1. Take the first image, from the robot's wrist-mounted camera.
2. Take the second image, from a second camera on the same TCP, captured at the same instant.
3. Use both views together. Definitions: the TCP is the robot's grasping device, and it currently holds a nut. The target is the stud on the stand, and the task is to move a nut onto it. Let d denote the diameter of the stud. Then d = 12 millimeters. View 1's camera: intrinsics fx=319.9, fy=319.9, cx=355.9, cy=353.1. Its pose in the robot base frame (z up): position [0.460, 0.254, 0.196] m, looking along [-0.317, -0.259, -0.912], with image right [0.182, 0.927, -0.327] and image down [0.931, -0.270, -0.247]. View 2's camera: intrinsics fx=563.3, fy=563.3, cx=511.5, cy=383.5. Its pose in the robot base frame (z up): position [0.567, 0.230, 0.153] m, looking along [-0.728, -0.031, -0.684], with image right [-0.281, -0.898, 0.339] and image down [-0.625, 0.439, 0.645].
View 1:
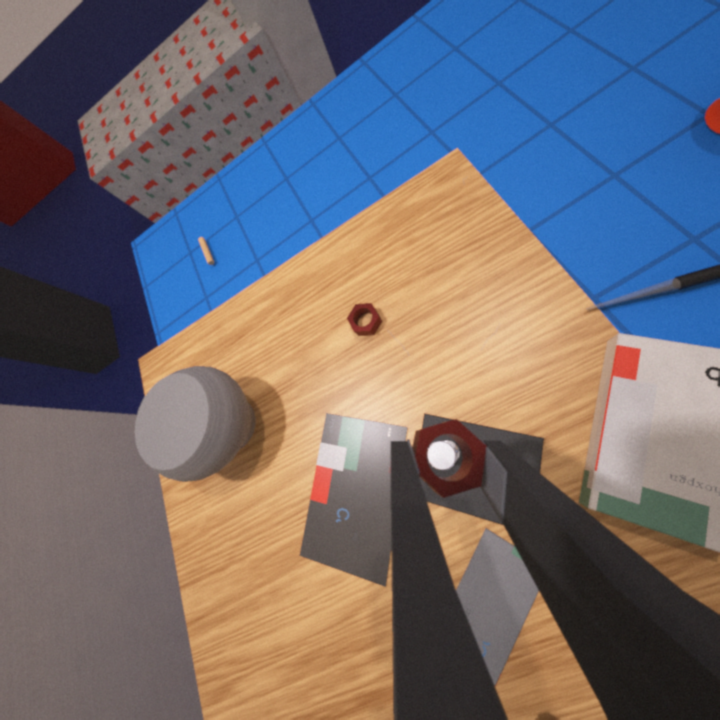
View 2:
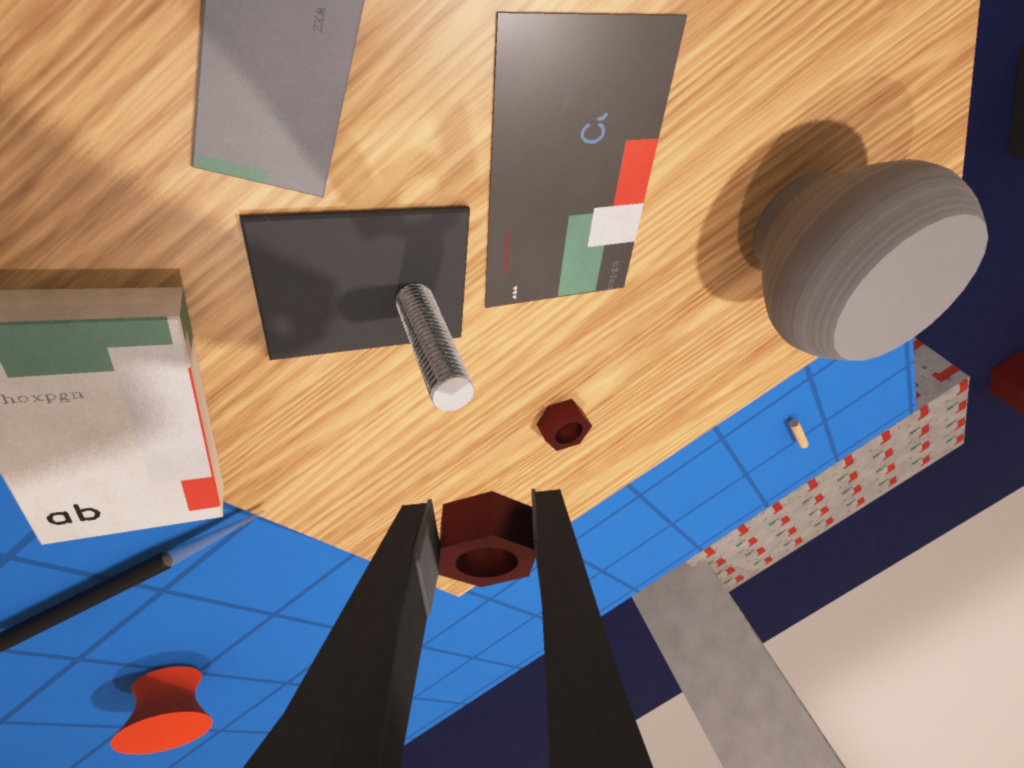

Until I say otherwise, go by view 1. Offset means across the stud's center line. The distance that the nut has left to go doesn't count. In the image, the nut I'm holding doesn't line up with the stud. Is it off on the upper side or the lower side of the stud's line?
upper

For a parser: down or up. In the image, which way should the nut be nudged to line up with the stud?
down

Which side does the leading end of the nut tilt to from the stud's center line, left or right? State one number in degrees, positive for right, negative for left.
-17

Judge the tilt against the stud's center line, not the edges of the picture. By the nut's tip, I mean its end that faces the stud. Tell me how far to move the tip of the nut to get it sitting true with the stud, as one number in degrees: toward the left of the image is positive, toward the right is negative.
-17°

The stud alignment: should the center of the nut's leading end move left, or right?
left

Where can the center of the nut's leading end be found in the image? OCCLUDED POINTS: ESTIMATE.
[441, 455]

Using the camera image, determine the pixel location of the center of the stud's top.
[441, 455]

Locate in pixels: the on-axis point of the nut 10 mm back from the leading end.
[449, 457]

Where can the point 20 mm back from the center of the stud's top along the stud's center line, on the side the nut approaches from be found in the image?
[436, 457]

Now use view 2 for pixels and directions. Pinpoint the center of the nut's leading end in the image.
[486, 518]

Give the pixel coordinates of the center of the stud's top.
[453, 395]

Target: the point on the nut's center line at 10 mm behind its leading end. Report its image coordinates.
[486, 562]

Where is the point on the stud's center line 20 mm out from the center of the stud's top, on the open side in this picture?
[476, 451]

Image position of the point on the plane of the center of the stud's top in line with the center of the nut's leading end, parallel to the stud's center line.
[442, 403]

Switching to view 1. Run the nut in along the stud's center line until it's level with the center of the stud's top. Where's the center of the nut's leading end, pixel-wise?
[449, 451]
